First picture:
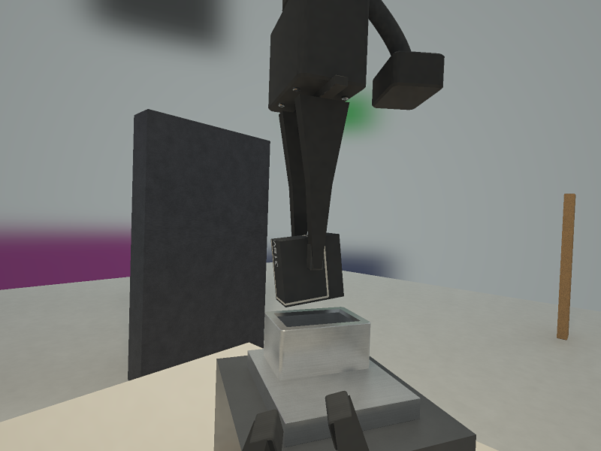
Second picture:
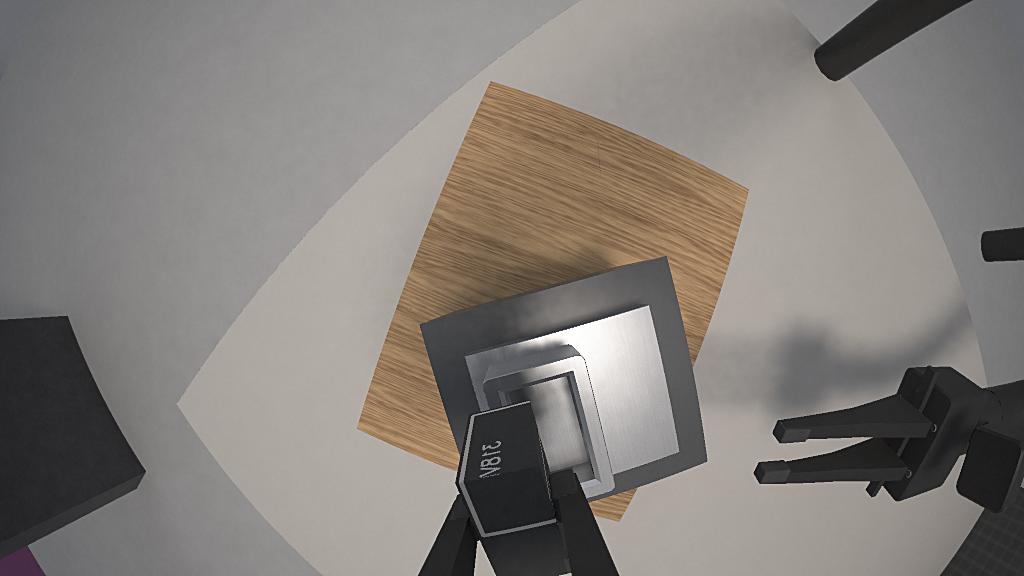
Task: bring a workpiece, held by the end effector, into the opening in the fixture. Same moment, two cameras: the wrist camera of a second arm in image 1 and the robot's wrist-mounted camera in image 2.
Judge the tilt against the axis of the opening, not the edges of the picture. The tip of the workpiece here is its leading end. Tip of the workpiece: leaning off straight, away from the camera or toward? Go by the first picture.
Away

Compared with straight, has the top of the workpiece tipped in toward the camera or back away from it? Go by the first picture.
It has tipped 3 degrees in toward the camera.

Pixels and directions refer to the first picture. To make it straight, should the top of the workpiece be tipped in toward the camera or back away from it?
It should be tipped 3 degrees back away from the camera.

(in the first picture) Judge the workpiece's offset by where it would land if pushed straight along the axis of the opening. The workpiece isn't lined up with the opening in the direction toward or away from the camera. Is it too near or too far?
Too far

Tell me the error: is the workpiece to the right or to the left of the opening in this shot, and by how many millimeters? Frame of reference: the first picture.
To the left, 5.2 millimeters

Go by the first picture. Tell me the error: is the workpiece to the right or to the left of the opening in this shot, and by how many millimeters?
To the left, 5.2 millimeters

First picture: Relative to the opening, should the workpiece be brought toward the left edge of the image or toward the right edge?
It should be brought toward the right edge.

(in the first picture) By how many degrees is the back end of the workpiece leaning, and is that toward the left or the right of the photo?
7°, toward the left.
